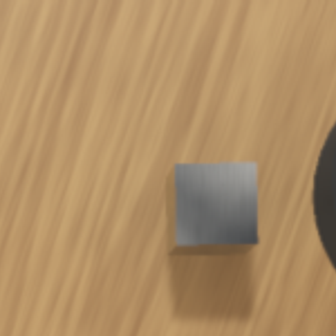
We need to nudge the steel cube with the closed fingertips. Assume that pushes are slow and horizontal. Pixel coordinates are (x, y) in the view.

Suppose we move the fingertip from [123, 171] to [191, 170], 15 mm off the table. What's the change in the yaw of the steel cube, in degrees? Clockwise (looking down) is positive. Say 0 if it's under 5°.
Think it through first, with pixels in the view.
In the view, it goes mostly right.
The center of mass is at [210, 210].
The push's line passes above the center of mass.
Pushing right, above the center of mass, turns it clockwise.
Answer: 21
